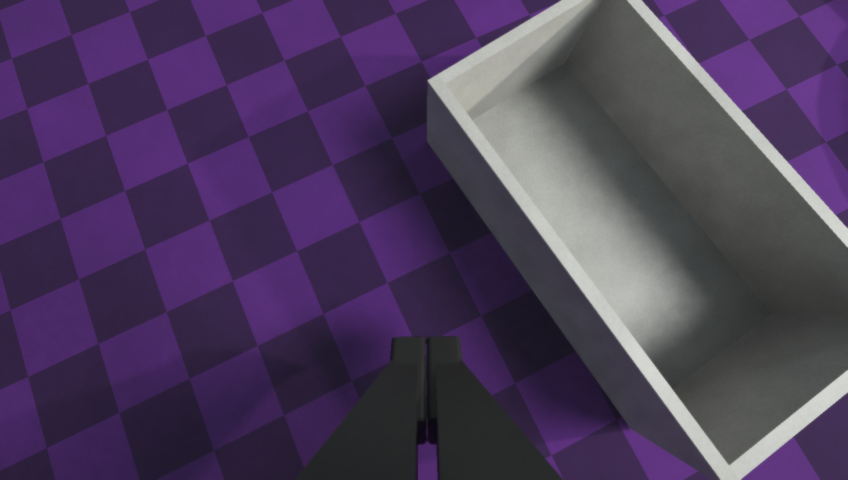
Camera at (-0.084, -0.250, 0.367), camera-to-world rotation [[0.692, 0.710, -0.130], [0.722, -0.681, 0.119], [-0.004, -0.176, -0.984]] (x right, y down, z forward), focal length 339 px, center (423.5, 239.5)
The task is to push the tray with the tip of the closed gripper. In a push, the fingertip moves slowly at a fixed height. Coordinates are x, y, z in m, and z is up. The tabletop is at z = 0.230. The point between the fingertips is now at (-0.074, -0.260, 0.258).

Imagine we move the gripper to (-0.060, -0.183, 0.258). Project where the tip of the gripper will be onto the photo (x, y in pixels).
(621, 212)

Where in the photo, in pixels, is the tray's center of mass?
(614, 215)

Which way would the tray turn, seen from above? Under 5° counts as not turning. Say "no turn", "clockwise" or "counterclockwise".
no turn

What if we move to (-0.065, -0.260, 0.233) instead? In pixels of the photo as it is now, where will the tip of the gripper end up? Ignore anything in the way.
(441, 356)

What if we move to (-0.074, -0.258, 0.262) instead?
(431, 346)
